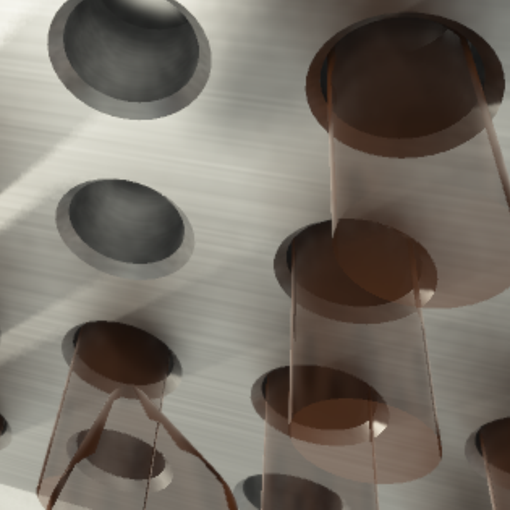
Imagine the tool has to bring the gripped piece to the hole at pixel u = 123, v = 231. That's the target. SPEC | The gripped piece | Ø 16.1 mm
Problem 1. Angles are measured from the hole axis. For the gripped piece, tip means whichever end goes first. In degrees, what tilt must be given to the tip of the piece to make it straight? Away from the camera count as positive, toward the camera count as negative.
-22.0°
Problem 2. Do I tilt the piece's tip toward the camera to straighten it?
Yes.
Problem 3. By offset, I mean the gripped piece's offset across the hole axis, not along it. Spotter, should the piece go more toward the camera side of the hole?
No
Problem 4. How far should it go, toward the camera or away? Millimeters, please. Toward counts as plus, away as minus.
-15.0 mm
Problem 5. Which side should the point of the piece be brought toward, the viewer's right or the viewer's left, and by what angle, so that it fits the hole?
The viewer's right, 11.5°
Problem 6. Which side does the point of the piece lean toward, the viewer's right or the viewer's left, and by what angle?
The viewer's left, 11.5°
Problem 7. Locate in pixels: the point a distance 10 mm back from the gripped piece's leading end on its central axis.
(136, 481)
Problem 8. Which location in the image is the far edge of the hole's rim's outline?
(115, 269)
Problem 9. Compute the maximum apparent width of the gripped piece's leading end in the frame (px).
40
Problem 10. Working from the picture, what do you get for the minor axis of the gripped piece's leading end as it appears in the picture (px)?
34
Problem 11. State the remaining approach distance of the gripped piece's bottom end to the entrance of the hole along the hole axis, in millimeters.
35.0 mm
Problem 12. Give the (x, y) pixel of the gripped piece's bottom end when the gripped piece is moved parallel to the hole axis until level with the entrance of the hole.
(174, 168)
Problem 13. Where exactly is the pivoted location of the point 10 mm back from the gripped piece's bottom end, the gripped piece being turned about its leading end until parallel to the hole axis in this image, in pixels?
(107, 504)
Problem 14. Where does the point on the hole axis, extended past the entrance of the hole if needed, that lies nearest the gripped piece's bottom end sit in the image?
(65, 460)
